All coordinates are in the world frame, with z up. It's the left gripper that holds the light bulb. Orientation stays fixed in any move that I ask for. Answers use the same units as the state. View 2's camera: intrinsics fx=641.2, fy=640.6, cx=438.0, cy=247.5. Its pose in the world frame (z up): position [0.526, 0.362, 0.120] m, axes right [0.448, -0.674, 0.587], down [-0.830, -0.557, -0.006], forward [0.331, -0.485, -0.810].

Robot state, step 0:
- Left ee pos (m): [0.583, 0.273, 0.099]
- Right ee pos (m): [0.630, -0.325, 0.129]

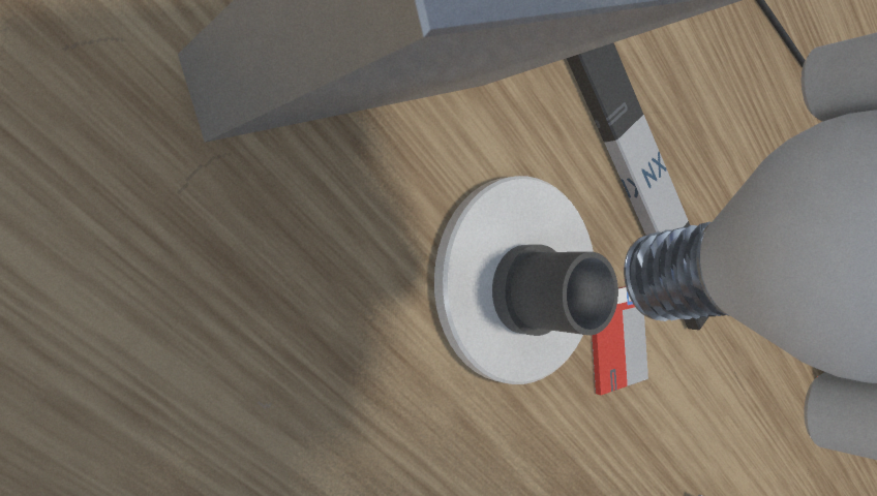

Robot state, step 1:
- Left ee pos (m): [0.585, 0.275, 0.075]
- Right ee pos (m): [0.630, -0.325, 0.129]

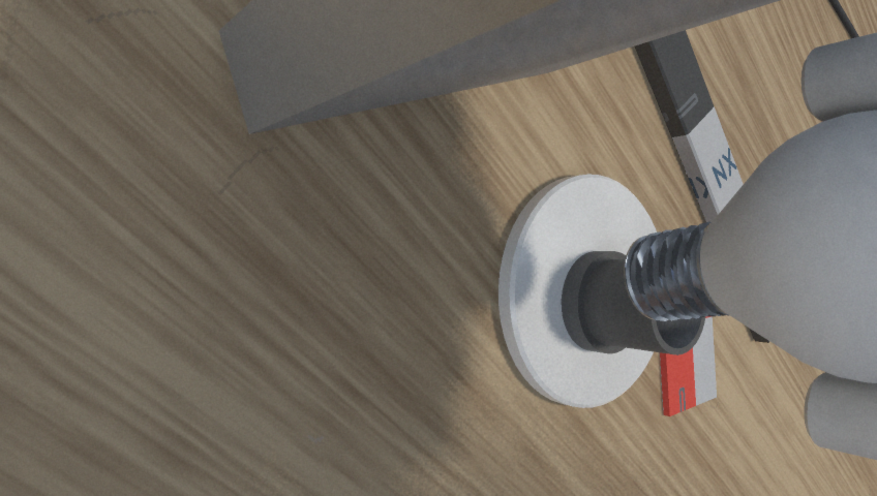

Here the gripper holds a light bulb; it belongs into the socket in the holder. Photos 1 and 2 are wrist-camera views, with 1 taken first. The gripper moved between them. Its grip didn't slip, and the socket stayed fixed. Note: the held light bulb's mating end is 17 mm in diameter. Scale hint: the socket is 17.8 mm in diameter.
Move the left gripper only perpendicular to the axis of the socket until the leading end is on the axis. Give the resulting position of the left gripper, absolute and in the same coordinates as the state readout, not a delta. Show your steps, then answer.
Now at [0.585, 0.275, 0.075]
Move by [0.004, -0.019, 0.000]
x: 0.585 + 0.004 = 0.589
y: 0.275 - 0.019 = 0.256
z: 0.075 + 0.000 = 0.075
Final answer: [0.589, 0.256, 0.075]
